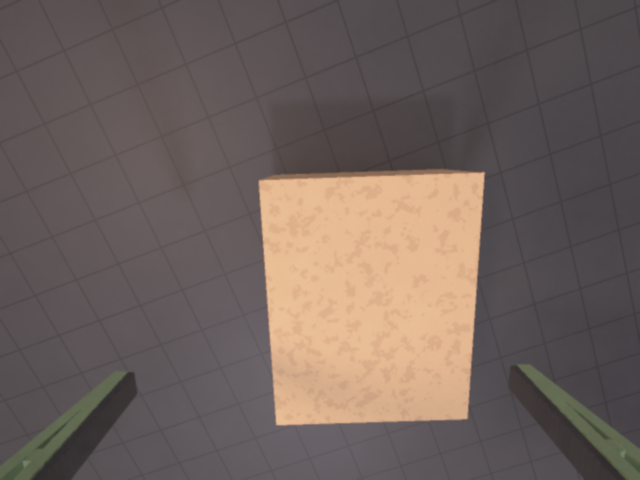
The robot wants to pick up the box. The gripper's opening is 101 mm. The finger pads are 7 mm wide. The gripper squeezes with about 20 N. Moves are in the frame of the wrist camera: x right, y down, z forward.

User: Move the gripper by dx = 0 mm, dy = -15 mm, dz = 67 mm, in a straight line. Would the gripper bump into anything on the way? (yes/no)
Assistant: yes

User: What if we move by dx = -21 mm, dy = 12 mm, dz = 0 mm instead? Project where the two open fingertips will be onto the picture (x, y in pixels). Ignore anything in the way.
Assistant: (59, 425) and (430, 419)
